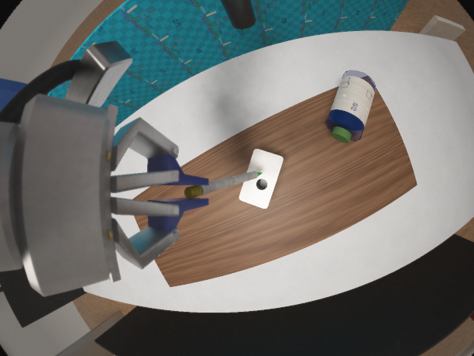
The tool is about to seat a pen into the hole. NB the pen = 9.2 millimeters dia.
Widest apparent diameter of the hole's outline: 11 px
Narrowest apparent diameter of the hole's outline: 11 px
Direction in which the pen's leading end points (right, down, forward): [0.55, -0.18, 0.82]
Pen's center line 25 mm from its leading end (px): (253,175)
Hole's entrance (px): (261,184)
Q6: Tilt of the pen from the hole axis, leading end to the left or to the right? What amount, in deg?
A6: 20° right
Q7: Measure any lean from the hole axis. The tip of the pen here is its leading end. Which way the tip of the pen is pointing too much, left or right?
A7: It points too much to the right.
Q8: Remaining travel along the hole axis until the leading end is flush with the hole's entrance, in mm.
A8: Unclear when looking along the axis: about 8 to 35 mm. A look from the side would help.
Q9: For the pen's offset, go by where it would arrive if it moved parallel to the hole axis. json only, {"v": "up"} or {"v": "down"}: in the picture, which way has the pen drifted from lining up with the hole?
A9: {"v": "up"}
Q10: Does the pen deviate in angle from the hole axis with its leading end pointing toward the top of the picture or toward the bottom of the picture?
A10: Up
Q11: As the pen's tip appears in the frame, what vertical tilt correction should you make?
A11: Tip tilted down
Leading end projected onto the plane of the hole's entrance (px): (263,172)
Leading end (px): (262,172)
